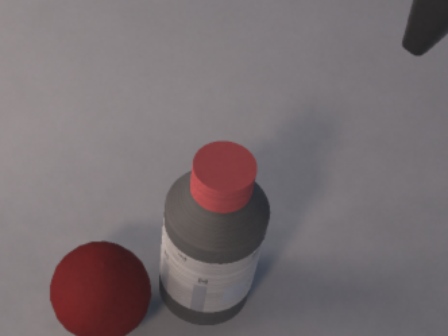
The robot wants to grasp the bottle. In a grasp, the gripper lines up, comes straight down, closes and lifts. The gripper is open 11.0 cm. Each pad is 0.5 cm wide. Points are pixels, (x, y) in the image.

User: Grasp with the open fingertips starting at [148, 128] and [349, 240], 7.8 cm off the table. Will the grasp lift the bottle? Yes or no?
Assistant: No
